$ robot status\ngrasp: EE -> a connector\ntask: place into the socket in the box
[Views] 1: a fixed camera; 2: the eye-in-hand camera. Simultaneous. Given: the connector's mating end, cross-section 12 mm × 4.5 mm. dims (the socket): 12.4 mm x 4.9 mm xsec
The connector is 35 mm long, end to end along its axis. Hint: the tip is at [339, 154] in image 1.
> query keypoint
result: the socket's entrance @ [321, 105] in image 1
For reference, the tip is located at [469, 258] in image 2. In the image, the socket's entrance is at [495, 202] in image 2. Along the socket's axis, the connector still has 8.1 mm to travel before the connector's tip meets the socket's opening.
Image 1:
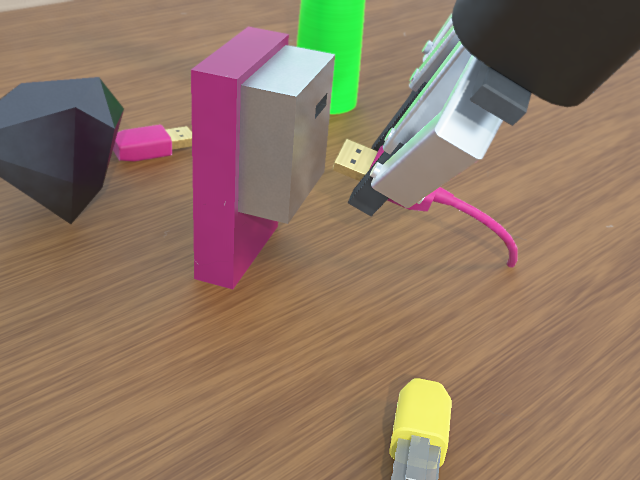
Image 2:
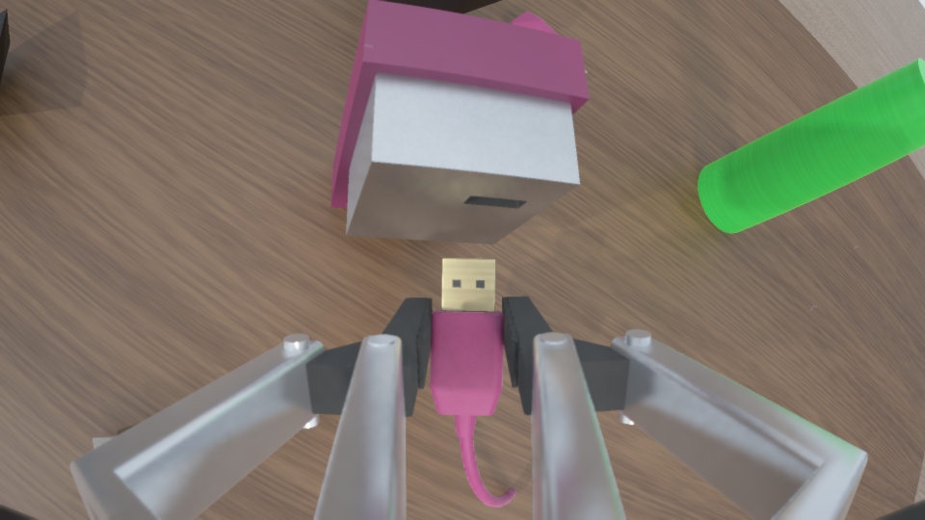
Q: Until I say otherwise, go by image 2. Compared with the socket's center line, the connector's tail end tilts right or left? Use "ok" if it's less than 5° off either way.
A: ok
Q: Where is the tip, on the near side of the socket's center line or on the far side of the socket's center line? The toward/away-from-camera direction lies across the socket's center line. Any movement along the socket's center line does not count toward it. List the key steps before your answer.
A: Image 2: tip at [469, 258], socket at [495, 202]
Image 1: tip at [339, 154], socket at [321, 105]
Let g be the gap along the axis, d the offset away from image 2's camera, and s the offset to the right in image 2
s ≈ -6.1 mm
In image 2 it looks 12.6 mm out along the axis: 0.94 g + 0.34 d + 0.01 s = 12.6
In image 1 it looks 14.9 mm across the axis (down is positive): 0.7 d - 0.71 s = 14.9
Solving: g = 8.0 mm, d = 15.1 mm
Answer: far side
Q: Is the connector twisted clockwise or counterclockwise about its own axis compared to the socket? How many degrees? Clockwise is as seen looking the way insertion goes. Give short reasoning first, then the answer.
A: Across its tip, its midline runs from [442, 258] to [495, 259]
Matched to the socket, that would run from [443, 257] to [493, 259]
So it's rolled about 19° counterclockwise
Answer: 19° counterclockwise
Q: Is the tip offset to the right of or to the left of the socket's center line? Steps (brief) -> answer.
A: Tip at [469, 258], socket at [495, 202]
Gap along the axis ≈ 8.1 mm
Pushed straight in, it lands at [468, 225]
Its miss has a component of 28.0 px left
Scale that way ≈ 4.58 px/mm
Offset = 28.0 / 4.58 = 6.1 mm
Answer: left
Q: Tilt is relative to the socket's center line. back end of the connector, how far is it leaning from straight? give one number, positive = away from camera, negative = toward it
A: +11°
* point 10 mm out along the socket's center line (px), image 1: [349, 111]
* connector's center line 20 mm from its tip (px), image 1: [393, 176]
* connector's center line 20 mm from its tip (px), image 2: [467, 345]
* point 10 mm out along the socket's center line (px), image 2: [497, 249]
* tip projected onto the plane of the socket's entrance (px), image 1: [317, 149]
